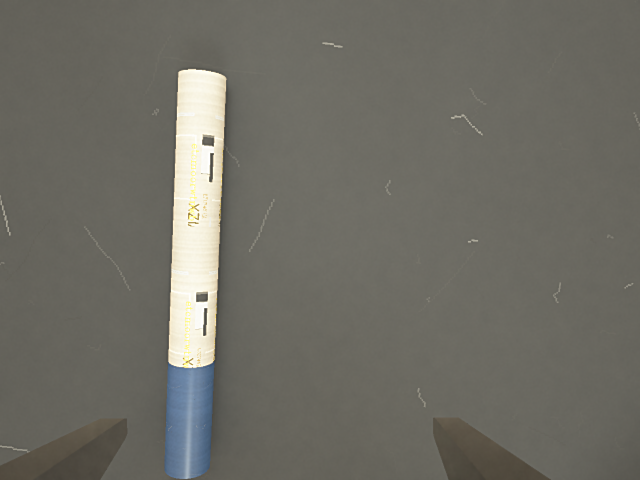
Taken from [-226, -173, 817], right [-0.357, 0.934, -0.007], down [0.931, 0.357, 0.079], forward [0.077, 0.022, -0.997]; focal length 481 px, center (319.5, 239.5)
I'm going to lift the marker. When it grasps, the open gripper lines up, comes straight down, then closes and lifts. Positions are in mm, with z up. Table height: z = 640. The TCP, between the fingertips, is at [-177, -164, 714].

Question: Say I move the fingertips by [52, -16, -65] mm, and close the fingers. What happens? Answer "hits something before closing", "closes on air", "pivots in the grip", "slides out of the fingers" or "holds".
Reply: holds

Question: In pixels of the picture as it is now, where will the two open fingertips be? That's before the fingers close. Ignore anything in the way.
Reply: [111, 455] and [297, 454]

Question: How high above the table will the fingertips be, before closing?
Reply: 9 mm

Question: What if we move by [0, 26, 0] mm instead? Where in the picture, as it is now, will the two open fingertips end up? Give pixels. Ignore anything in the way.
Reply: [236, 466] and [541, 465]

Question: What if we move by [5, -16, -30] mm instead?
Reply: [109, 374] and [348, 373]

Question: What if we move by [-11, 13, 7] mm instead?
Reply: [188, 417] and [517, 416]

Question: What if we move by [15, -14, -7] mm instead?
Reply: [64, 448] and [348, 447]
